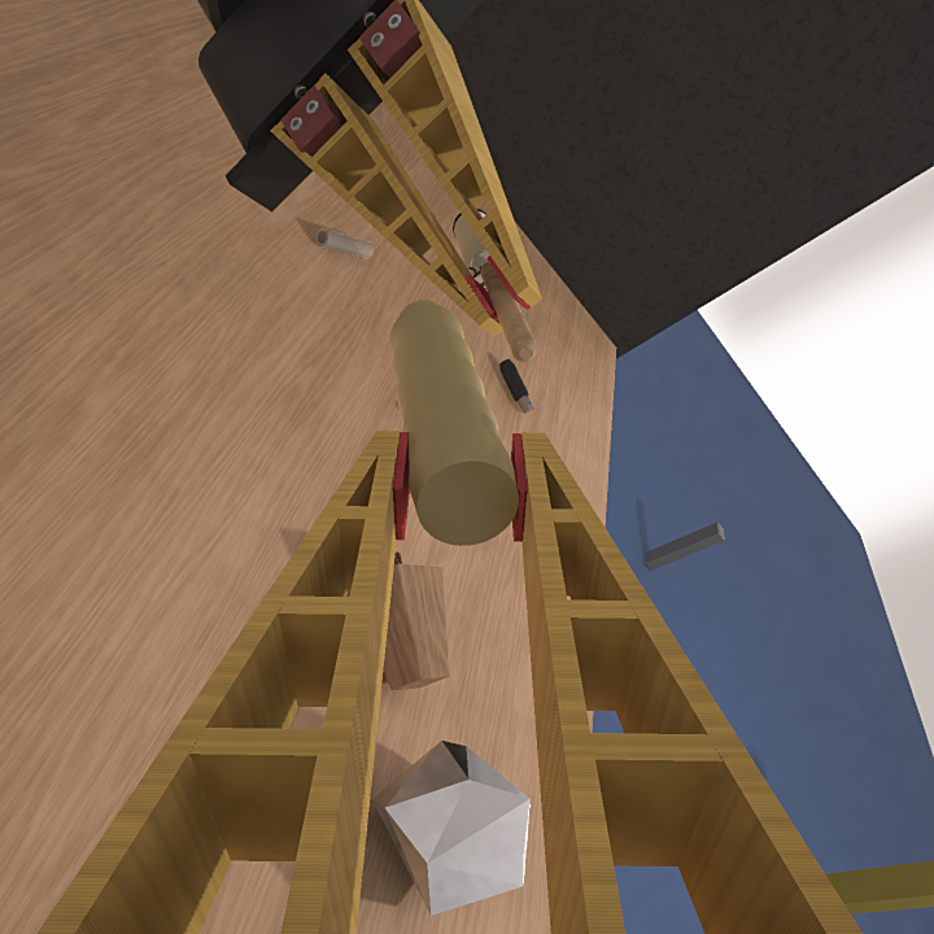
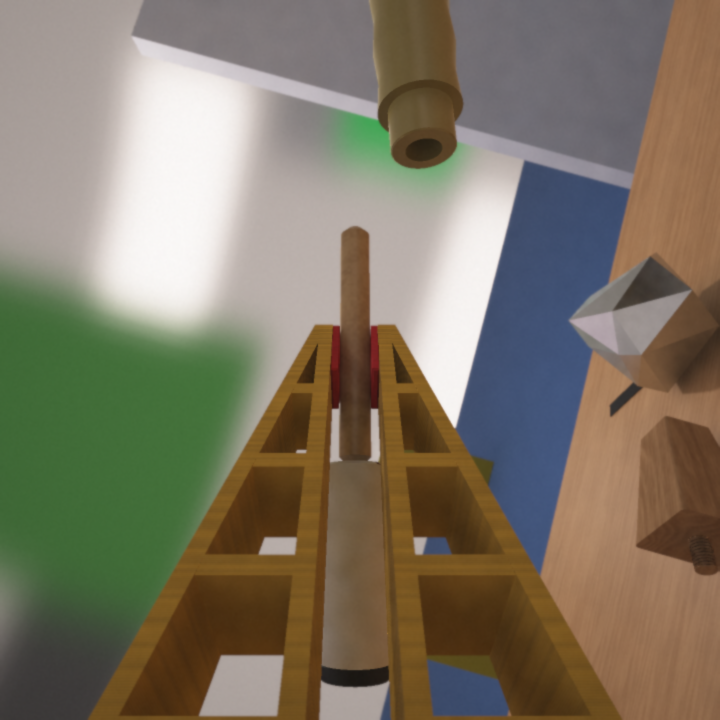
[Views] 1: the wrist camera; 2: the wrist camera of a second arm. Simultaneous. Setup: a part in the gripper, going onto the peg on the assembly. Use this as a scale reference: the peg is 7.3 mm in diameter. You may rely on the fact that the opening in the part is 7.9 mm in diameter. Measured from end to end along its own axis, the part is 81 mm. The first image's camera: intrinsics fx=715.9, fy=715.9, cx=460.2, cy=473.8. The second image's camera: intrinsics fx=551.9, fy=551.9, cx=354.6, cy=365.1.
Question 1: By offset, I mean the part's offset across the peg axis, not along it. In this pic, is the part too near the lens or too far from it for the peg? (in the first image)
Too near

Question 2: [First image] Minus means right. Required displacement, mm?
-24 mm

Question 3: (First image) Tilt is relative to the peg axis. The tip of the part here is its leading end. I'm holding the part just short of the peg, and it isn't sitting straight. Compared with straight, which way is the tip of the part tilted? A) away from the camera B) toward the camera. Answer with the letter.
A
